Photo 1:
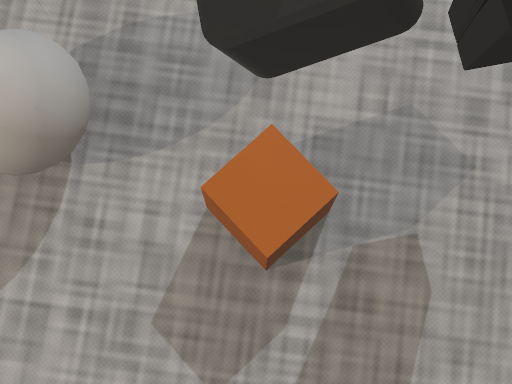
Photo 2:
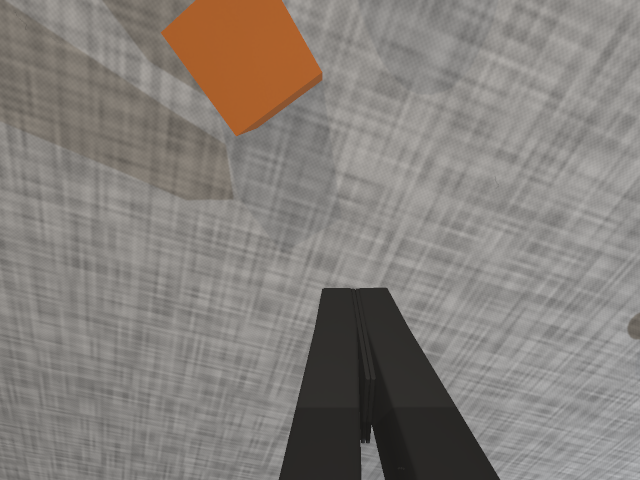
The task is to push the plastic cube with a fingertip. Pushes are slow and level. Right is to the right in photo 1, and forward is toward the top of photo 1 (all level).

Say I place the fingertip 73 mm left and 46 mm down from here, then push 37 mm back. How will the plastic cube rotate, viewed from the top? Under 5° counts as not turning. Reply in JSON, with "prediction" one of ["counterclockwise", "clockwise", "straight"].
{"prediction": "straight"}
